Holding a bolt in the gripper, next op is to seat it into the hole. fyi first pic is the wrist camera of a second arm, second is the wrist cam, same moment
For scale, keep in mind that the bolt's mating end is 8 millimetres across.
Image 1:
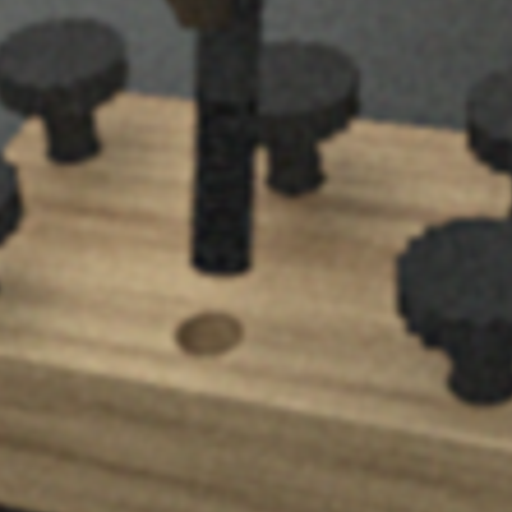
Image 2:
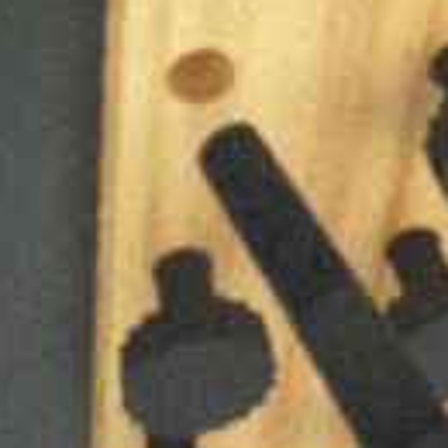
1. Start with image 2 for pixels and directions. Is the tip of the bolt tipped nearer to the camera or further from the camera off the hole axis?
nearer
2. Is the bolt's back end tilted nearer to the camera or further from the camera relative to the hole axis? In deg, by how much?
6° further
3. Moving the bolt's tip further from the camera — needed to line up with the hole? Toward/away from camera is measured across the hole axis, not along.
no
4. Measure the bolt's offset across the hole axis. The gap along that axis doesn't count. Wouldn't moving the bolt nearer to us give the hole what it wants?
Yes
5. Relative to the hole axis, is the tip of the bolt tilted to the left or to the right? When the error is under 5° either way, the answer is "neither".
left
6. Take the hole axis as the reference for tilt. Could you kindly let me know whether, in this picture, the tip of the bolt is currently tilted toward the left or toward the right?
The tip is tilted toward the left.
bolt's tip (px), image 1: [221, 266]
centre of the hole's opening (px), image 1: [208, 334]
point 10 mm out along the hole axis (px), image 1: [200, 269]
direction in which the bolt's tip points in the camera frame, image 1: [-0.02, 0.96, 0.28]
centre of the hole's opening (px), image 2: [201, 77]
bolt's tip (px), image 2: [227, 146]
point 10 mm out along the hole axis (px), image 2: [215, 138]
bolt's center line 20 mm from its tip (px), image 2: [322, 298]
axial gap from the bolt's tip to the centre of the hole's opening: 9.4 mm
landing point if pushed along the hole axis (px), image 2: [213, 88]
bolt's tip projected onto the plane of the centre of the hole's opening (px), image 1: [228, 328]
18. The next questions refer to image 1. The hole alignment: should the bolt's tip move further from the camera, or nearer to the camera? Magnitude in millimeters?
0.7 mm nearer
